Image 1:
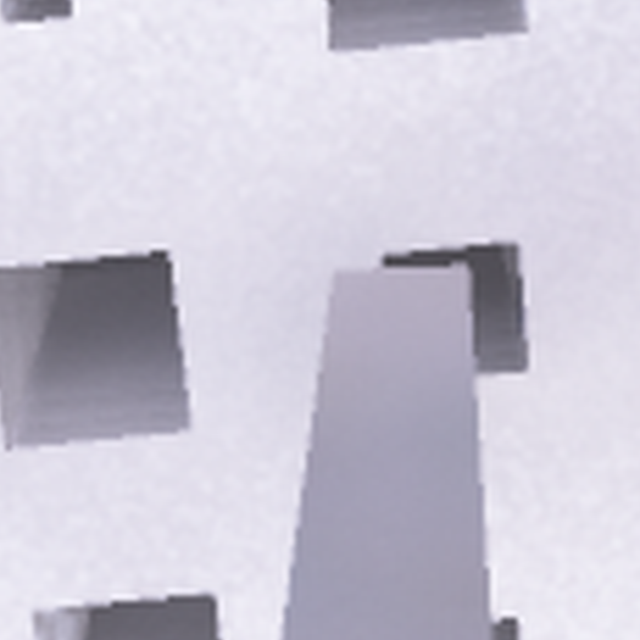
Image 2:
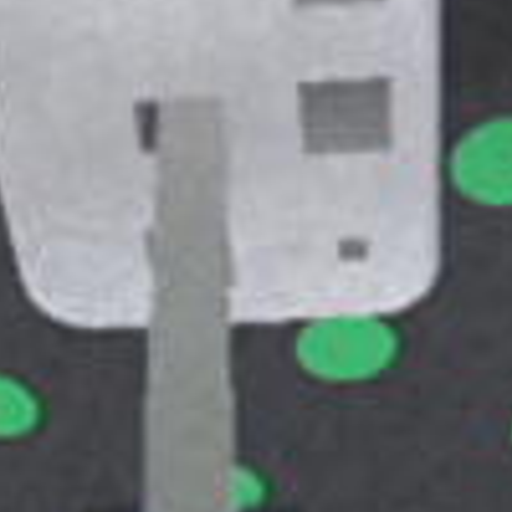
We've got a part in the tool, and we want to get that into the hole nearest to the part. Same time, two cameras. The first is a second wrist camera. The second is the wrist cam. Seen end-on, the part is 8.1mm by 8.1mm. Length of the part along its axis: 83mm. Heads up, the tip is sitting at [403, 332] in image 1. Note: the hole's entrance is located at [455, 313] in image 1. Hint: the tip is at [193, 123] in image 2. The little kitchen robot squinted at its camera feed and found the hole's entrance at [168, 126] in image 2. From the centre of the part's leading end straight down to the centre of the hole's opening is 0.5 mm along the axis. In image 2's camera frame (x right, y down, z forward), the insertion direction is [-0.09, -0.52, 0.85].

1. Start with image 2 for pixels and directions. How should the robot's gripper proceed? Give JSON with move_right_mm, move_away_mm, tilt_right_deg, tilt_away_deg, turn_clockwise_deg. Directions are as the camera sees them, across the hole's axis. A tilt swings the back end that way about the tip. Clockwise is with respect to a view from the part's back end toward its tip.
{"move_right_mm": -3.1, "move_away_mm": 1.3, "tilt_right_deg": -2, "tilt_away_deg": -3, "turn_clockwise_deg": -3}
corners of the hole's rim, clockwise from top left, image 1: [380, 254], [518, 240], [530, 371], [393, 384]
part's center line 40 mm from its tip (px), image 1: [395, 566]
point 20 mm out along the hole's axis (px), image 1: [473, 430]
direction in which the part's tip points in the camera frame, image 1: [0.04, -0.26, 0.96]
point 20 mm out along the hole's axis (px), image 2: [157, 230]
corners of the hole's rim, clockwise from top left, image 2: [132, 101], [198, 98], [204, 150], [140, 153]
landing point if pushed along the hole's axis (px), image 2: [193, 120]
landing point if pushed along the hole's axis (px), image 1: [403, 329]
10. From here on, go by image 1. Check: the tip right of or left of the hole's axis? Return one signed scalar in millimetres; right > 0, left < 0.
-3
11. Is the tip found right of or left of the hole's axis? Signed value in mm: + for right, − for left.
-3
